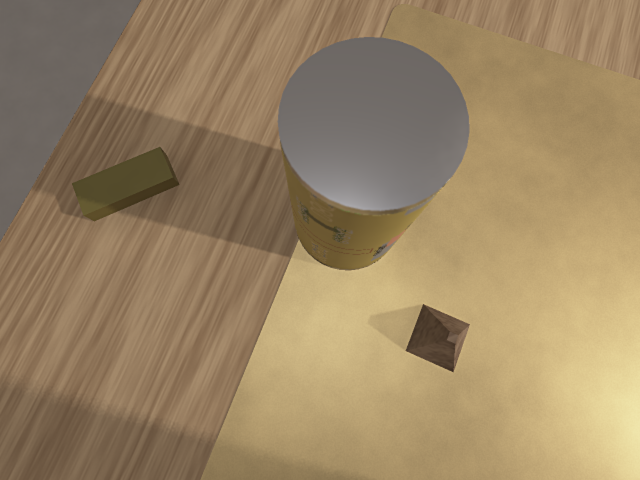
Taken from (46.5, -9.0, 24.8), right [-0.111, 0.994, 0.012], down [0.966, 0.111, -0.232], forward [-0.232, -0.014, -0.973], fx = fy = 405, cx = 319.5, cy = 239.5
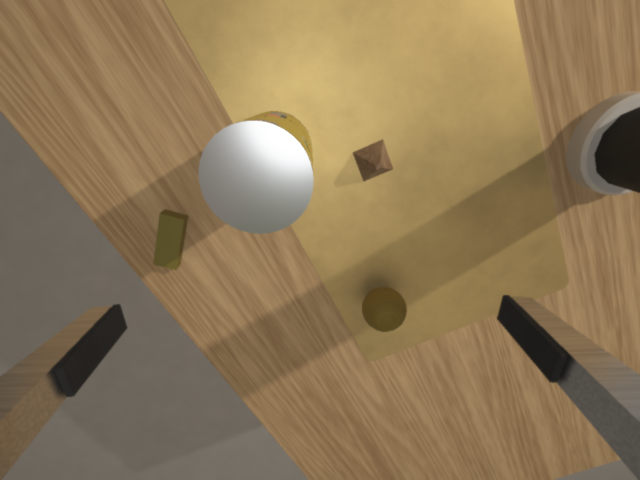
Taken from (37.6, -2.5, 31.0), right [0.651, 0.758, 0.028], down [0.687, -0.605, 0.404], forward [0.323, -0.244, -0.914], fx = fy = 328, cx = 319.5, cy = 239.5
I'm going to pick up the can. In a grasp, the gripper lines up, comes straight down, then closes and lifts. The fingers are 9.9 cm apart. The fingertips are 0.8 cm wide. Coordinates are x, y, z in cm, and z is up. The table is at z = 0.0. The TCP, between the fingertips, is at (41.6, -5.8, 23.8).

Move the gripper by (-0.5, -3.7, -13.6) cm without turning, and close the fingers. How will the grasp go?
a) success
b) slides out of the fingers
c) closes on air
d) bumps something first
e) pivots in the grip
b

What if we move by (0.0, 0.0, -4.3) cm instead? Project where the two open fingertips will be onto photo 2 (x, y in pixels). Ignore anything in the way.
(183, 246) and (440, 241)

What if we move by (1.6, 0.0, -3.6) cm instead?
(208, 282) and (469, 277)
